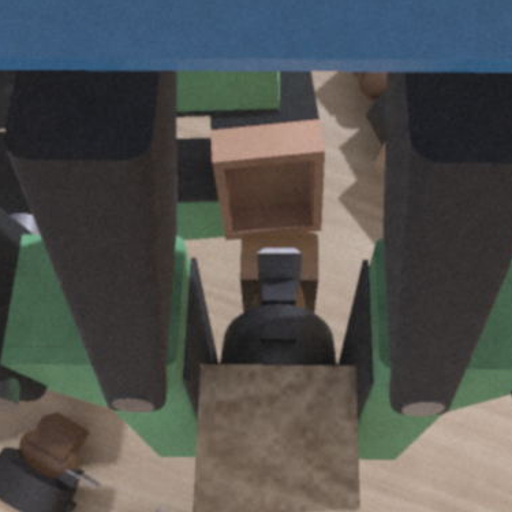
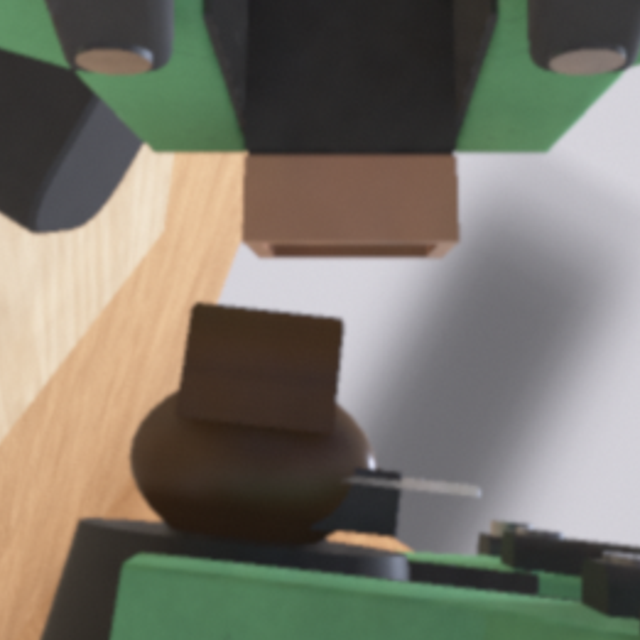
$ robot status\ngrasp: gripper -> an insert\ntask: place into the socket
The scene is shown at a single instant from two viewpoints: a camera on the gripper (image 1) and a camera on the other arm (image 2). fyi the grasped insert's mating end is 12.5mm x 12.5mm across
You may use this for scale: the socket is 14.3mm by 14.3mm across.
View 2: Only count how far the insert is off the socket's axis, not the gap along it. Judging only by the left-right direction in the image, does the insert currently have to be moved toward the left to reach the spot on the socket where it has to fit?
No
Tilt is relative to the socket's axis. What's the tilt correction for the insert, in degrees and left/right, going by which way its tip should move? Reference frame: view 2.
6.1° left
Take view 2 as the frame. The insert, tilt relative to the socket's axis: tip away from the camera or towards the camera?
away
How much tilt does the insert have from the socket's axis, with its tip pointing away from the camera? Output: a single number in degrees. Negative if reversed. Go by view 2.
5.9
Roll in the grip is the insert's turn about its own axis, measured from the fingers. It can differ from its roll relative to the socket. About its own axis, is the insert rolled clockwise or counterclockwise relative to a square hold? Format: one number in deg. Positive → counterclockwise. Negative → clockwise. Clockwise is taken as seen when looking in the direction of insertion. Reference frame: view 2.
0.0
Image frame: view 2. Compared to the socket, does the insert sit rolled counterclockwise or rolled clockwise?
clockwise
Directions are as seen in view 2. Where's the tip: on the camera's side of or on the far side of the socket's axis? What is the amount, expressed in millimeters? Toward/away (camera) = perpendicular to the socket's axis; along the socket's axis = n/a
far side, 1 mm
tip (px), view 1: (279, 254)
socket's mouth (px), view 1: (271, 199)
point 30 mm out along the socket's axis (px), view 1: (289, 354)
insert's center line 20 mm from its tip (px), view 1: (278, 360)
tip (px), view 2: (271, 318)
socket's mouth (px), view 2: (350, 251)
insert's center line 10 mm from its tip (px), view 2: (255, 440)
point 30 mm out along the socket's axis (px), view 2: (350, 629)
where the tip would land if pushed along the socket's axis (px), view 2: (272, 251)
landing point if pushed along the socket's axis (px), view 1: (276, 228)
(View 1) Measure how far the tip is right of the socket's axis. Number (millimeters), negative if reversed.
0
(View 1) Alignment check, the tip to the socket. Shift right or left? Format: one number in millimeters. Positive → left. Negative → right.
0
